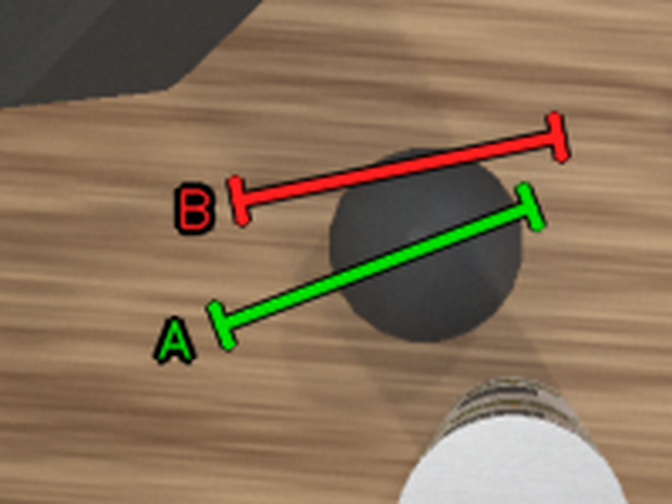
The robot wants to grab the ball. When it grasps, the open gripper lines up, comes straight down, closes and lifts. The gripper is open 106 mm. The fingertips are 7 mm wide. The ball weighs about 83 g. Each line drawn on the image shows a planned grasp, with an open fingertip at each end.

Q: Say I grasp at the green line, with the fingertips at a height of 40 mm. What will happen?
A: It's held firmly, and lifts cleanly.
